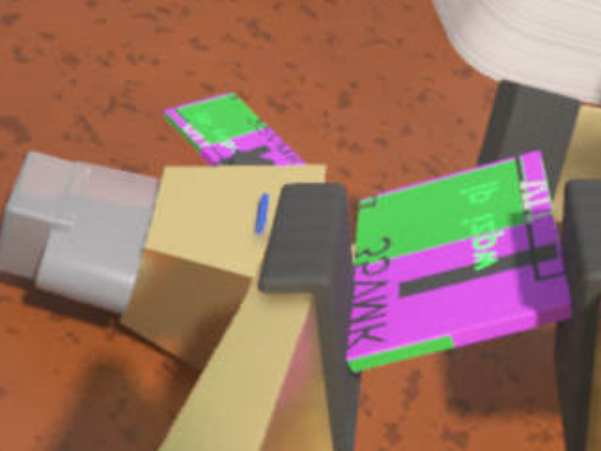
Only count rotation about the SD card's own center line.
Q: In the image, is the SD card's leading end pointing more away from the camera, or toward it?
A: Away
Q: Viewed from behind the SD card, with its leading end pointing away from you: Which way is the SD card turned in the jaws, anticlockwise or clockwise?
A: Anticlockwise
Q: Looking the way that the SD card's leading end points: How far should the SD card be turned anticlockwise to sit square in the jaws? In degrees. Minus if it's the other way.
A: -16
